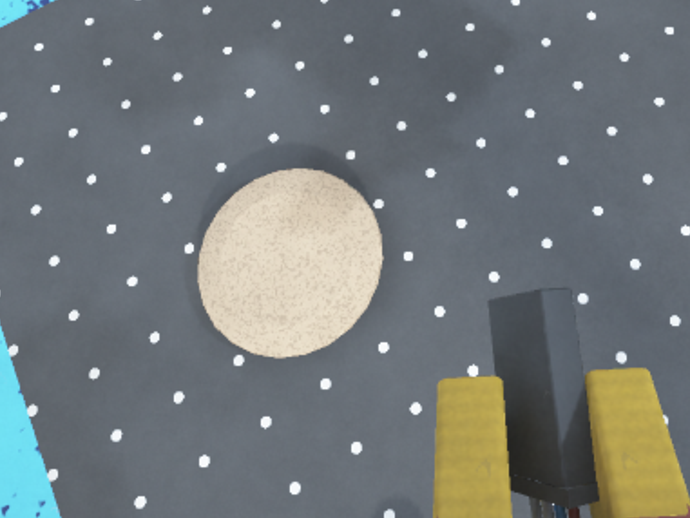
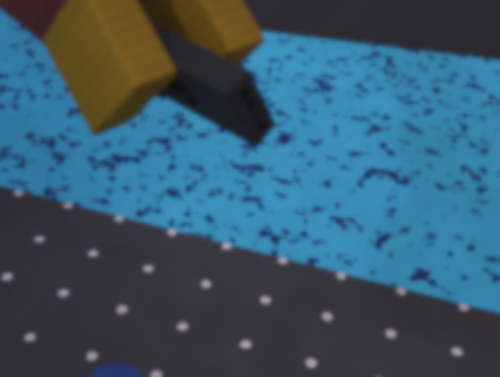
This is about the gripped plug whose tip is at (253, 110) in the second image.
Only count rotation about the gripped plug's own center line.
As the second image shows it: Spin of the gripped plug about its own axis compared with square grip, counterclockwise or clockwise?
Counterclockwise
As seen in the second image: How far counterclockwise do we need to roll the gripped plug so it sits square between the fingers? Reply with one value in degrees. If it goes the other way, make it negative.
-29
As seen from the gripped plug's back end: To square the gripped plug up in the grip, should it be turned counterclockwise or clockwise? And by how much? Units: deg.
29 deg counterclockwise
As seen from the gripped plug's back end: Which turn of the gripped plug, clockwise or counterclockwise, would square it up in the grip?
Counterclockwise
